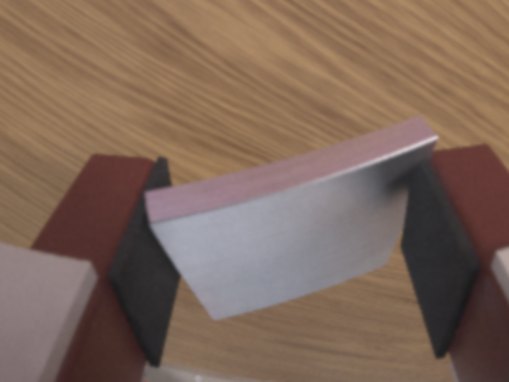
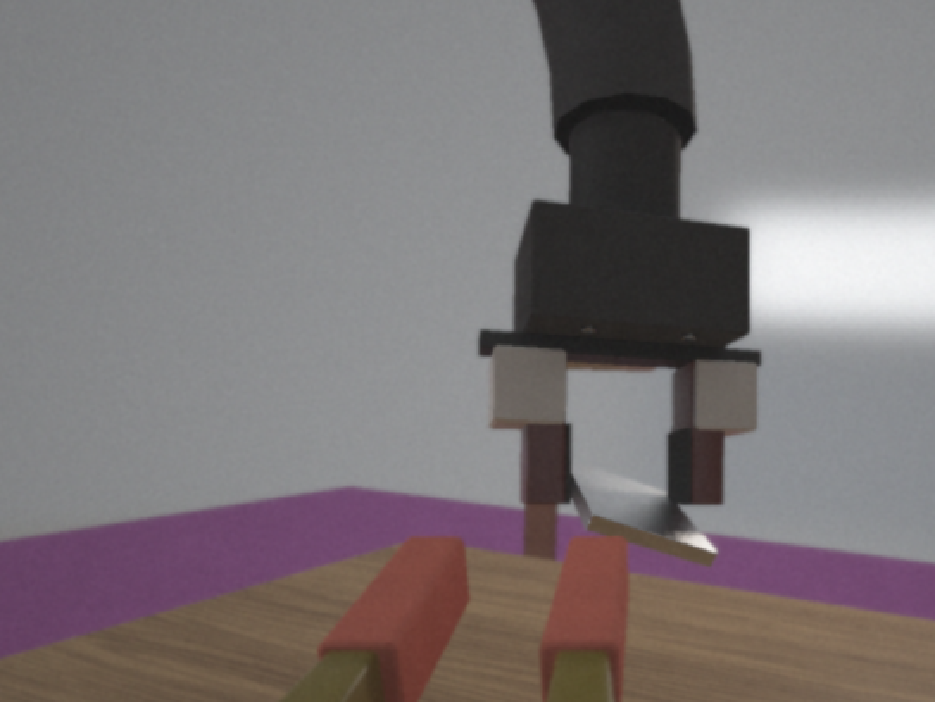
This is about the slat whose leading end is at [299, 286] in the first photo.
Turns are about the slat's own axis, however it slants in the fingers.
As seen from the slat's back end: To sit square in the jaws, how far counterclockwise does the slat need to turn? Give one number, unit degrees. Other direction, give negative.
-18
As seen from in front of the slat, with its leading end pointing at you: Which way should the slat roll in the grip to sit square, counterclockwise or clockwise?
Counterclockwise
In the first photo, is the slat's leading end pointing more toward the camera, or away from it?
Away
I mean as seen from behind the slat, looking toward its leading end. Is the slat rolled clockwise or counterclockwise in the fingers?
Counterclockwise
